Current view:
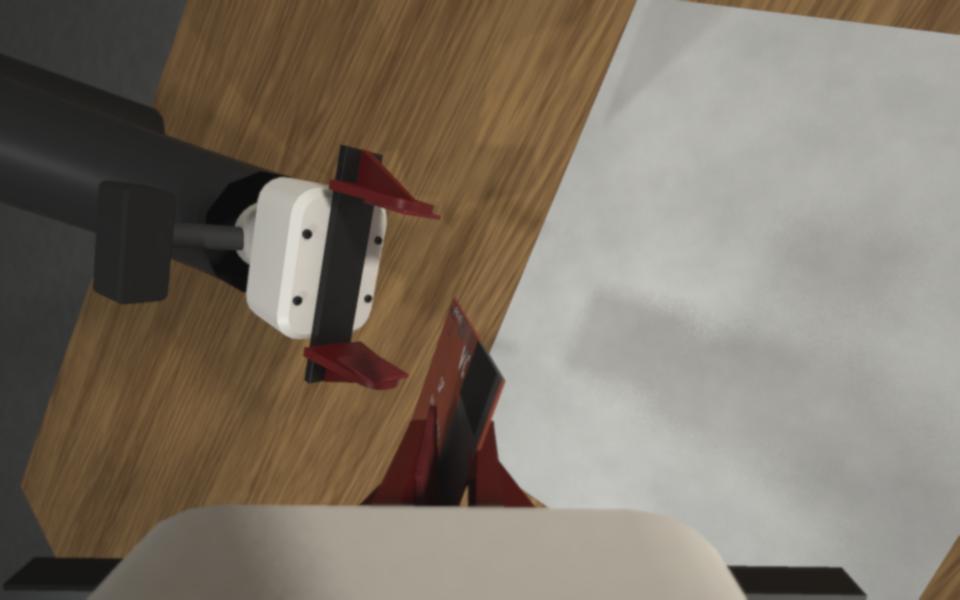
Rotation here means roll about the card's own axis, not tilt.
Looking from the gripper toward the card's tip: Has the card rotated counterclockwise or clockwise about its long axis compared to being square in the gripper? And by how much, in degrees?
19° clockwise

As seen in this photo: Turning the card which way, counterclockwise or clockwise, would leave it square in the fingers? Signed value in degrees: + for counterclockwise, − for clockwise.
19

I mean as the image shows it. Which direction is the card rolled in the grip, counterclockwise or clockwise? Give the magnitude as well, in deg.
19° clockwise

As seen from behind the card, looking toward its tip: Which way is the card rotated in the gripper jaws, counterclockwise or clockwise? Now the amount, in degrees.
19° clockwise
